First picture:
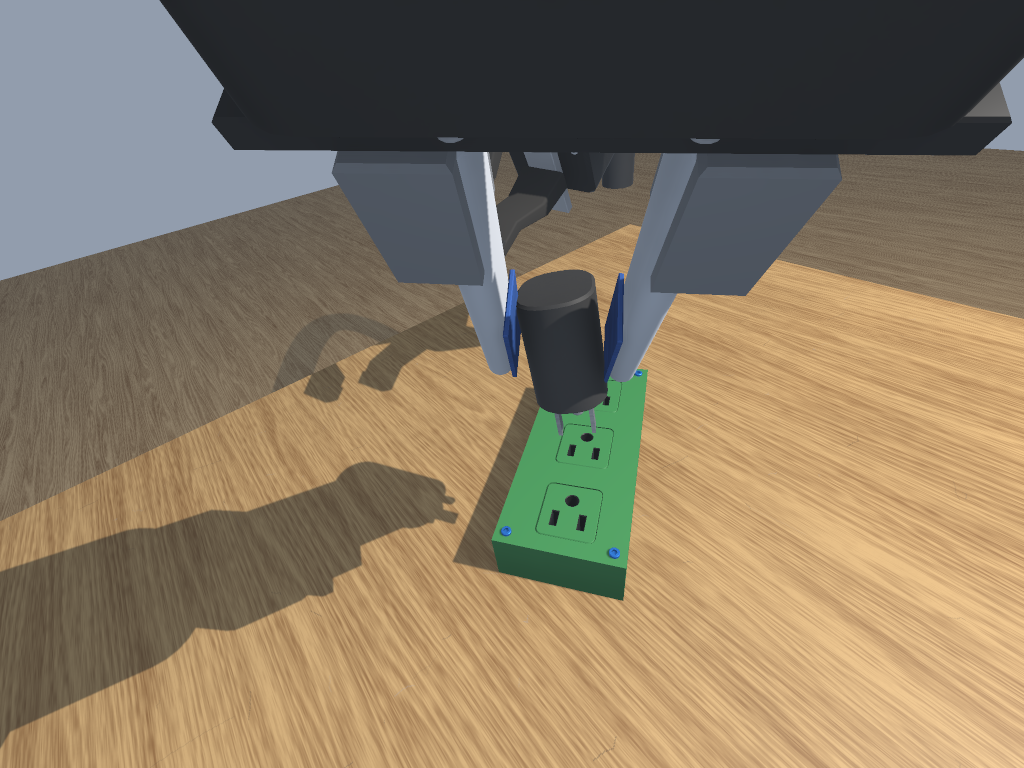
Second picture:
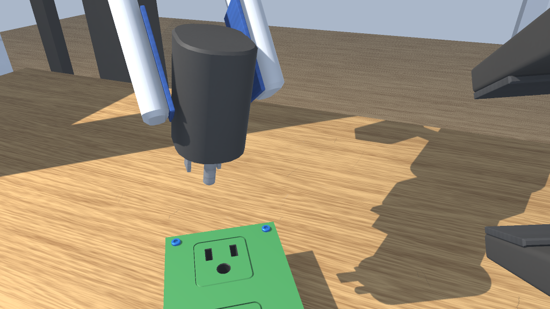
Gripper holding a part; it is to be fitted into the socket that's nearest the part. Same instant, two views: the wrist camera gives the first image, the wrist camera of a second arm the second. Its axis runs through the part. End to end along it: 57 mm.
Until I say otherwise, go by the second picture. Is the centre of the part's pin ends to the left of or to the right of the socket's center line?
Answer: Left

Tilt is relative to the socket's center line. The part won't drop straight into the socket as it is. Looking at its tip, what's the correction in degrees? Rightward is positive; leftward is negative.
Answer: +8°

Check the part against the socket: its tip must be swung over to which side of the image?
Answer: Right

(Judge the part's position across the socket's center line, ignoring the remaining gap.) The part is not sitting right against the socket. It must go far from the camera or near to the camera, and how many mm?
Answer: Far from the camera, by 4.3 mm.

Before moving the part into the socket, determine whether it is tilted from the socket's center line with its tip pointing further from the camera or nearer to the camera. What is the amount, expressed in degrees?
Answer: Further, 4°

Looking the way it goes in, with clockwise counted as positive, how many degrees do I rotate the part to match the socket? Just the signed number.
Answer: +10

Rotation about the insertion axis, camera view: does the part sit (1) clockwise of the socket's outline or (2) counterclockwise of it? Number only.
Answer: 2

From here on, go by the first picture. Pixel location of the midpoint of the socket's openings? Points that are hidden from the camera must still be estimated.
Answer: (569, 510)

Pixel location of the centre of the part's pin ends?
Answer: (577, 421)

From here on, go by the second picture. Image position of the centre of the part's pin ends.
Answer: (205, 173)

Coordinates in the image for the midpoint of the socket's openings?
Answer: (222, 259)

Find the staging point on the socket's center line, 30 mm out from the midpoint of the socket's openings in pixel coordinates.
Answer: (218, 212)

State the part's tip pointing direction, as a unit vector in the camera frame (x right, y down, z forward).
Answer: [-0.15, 0.84, 0.53]

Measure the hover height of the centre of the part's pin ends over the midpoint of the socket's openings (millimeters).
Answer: 54.2 mm

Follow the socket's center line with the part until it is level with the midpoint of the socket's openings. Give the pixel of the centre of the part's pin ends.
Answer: (215, 267)

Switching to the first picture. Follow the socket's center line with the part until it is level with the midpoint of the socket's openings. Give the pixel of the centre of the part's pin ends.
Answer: (579, 505)

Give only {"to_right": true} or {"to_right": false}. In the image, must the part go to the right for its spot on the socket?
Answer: {"to_right": false}

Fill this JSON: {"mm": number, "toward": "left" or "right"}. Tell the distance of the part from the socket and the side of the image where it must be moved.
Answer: {"mm": 4.7, "toward": "left"}
